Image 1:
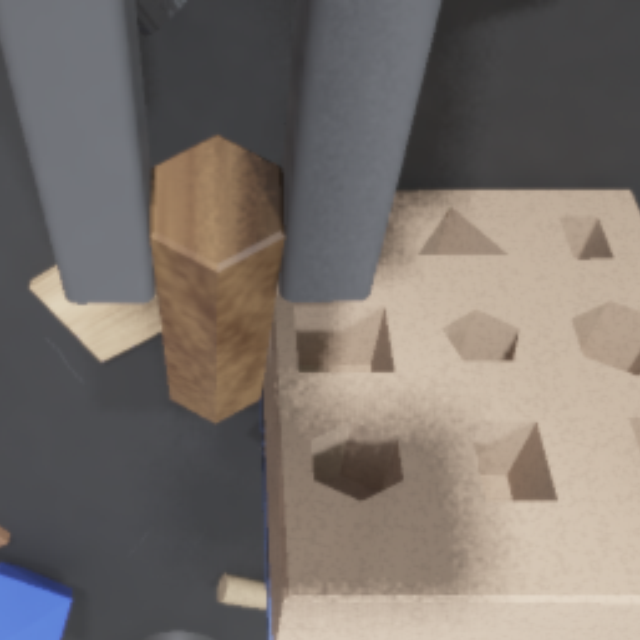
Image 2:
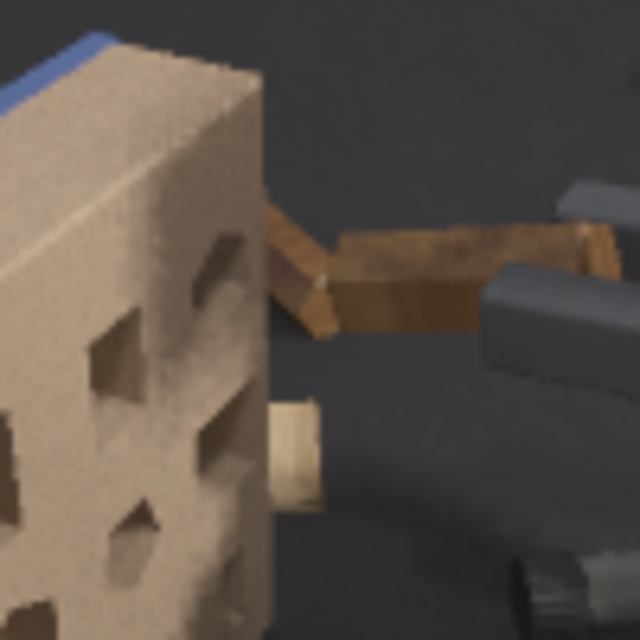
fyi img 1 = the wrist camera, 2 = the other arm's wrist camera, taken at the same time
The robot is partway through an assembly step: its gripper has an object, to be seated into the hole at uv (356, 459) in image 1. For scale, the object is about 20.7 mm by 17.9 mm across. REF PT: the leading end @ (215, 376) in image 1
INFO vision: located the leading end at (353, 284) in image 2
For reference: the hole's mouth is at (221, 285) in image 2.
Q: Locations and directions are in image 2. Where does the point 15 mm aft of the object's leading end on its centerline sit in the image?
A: (423, 282)

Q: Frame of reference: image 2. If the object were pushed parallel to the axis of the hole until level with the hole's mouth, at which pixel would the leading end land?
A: (302, 270)

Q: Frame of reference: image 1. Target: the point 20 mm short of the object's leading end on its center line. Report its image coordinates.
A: (216, 320)

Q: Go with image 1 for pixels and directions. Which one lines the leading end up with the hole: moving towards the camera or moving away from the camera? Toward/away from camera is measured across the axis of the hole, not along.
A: towards

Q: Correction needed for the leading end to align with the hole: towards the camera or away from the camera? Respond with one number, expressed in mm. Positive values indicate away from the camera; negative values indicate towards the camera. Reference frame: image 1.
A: -9

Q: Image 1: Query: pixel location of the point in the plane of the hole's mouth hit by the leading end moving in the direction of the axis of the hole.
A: (215, 413)

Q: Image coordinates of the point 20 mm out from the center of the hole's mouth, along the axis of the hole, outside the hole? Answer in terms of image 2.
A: (324, 315)

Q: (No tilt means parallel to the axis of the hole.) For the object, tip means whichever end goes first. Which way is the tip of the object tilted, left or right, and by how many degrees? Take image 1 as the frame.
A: Left, 3 degrees

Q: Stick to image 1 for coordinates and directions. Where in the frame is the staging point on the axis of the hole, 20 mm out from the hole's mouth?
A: (374, 388)

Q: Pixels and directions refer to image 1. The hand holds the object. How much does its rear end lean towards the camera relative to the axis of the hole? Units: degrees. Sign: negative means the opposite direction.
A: 18

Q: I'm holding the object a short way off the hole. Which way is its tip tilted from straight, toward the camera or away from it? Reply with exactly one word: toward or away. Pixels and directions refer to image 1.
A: away

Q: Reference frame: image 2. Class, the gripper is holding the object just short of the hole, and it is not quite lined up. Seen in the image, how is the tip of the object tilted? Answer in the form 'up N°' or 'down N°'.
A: down 14°
